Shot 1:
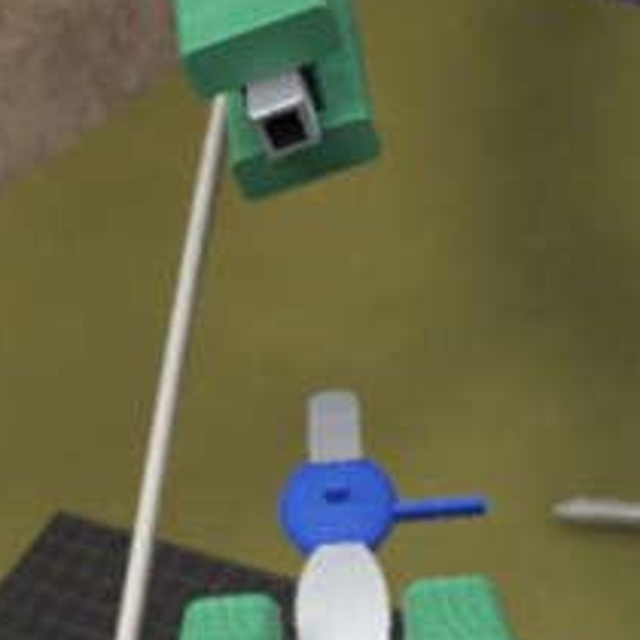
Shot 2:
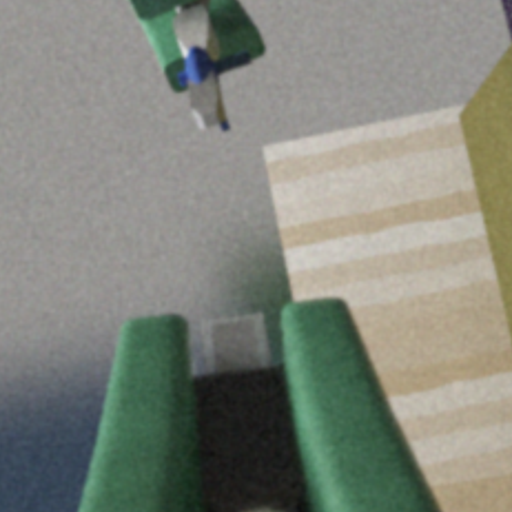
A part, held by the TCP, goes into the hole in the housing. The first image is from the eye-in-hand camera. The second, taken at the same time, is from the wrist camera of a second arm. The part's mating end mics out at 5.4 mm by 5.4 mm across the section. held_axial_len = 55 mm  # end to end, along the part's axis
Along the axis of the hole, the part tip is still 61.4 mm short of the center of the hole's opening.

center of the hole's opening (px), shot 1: (285, 130)
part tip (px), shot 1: (333, 401)
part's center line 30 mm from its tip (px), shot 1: (343, 605)
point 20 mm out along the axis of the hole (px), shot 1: (295, 202)
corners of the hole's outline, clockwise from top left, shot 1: (260, 120), (296, 108), (309, 139), (274, 151)
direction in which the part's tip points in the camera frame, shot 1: [-0.06, -0.65, 0.76]
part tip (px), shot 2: (210, 120)
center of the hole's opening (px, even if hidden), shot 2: (233, 337)
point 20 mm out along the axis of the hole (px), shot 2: (222, 248)
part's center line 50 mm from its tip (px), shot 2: (191, 2)
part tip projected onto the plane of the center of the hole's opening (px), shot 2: (241, 342)
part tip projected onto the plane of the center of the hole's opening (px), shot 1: (293, 133)
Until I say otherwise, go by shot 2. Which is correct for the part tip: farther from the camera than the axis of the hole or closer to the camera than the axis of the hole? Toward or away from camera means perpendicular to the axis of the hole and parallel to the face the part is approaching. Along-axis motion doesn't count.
farther
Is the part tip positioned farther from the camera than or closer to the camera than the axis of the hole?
farther
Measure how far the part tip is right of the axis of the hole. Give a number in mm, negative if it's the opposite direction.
+0.9
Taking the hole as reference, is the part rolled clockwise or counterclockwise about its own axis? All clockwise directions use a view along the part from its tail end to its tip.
clockwise
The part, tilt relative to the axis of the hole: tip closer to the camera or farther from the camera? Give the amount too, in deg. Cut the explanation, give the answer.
farther, 4 degrees
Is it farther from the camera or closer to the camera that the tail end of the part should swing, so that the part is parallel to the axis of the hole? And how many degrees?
farther, 4 degrees
